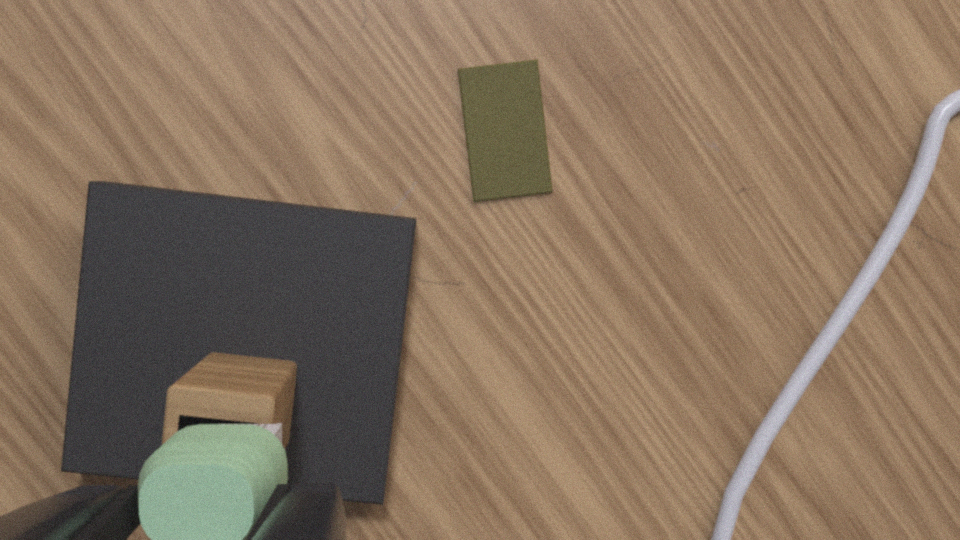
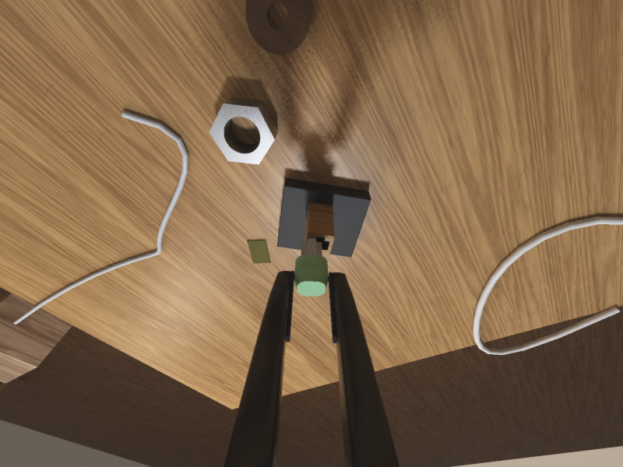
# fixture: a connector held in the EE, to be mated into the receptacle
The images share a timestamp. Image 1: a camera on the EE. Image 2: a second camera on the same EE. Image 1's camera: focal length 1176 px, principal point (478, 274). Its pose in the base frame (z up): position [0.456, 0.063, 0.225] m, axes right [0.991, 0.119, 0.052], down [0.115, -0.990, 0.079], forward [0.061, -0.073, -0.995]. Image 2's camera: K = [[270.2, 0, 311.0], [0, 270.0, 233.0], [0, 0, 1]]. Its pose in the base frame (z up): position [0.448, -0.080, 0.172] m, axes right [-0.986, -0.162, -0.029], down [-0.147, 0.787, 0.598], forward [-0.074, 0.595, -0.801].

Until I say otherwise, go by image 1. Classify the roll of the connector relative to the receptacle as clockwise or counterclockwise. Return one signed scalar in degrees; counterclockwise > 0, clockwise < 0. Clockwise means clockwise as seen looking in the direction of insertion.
+7
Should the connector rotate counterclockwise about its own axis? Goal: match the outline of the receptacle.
No
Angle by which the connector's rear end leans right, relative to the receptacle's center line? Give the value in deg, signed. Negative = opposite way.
-2
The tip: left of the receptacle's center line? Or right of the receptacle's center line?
Right
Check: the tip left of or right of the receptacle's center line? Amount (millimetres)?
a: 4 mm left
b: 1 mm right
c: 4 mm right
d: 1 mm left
c
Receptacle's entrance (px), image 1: (216, 441)
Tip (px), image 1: (243, 445)
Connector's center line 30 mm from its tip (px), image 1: (202, 499)
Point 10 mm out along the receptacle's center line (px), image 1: (204, 456)
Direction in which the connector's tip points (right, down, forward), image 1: [-0.02, -0.08, 1.00]
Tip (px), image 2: (311, 245)
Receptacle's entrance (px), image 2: (318, 244)
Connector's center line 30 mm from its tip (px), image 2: (311, 283)
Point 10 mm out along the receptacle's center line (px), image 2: (318, 255)
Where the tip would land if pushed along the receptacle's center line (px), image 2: (311, 243)
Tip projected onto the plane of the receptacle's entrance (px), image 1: (245, 442)
